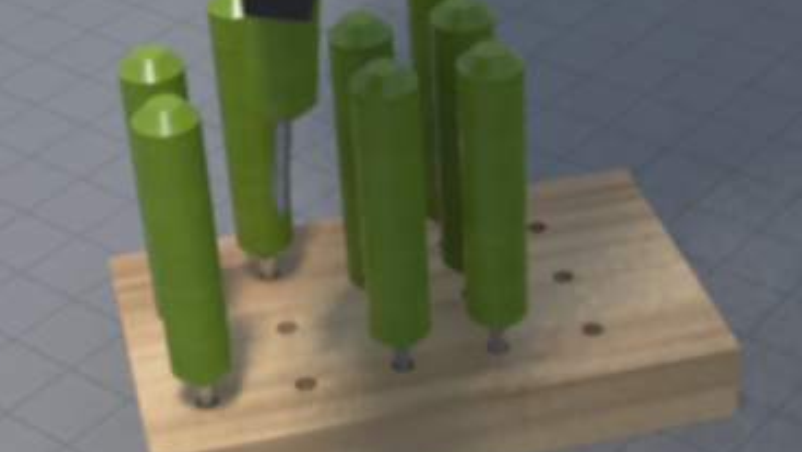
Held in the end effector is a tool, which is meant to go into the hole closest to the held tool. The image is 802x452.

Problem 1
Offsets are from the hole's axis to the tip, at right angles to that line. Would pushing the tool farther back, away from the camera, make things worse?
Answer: No
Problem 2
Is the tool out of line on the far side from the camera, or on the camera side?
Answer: On the camera side, 3 mm.
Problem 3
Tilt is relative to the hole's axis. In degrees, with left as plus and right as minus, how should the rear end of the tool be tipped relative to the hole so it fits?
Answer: +6°
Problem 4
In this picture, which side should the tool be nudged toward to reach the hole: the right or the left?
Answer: It should be nudged toward the right.
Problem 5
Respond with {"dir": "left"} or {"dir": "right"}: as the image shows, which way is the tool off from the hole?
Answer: {"dir": "left"}
